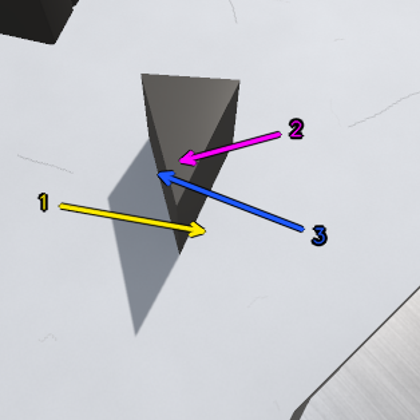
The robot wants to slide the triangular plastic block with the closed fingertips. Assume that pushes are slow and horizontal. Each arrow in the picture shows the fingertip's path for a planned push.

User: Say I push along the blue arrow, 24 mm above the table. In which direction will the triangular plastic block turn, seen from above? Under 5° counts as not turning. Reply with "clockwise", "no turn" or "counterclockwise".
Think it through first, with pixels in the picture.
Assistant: The push goes from [301, 229] to [160, 174].
In the picture, it goes mostly left.
The center of mass is at [186, 148]. Projected to the push's height, it's at [186, 140].
The push's line passes below the center of mass.
Pushing left, below the center of mass, turns it clockwise.
Answer: clockwise
